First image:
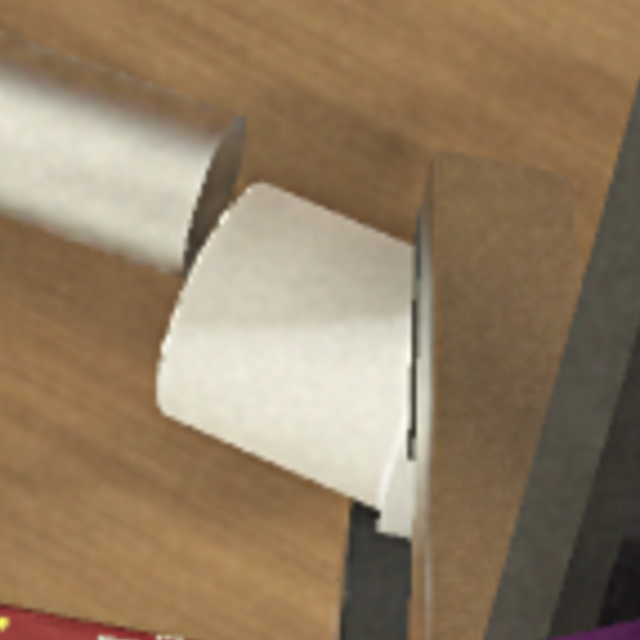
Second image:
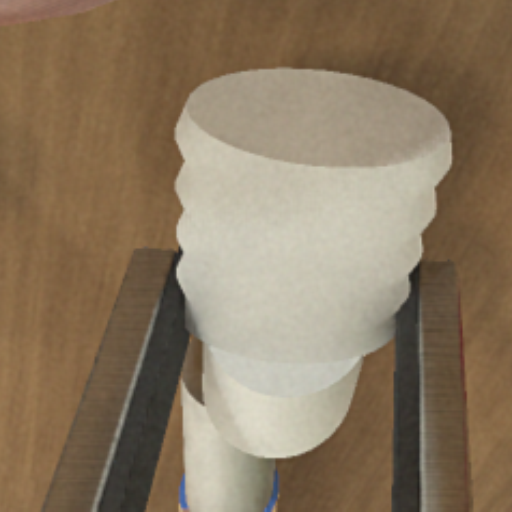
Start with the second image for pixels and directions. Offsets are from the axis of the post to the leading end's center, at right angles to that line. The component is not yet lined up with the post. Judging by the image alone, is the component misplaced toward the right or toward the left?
Toward the right

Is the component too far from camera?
No

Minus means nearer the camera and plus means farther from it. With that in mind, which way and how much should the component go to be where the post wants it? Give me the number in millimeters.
+4 mm

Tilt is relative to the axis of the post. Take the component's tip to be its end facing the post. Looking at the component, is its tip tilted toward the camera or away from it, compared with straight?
away

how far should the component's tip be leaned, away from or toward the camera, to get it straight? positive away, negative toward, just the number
-6°
